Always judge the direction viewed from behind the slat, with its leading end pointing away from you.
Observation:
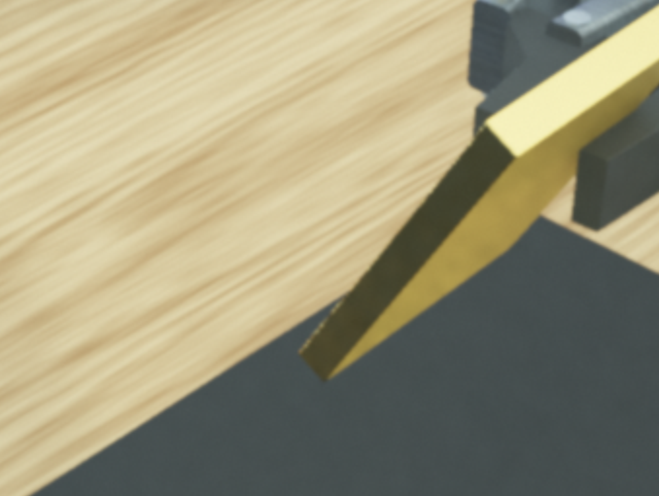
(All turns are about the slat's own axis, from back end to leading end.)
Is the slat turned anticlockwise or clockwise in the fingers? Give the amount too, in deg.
29 degrees anticlockwise
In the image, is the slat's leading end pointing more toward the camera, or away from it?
toward
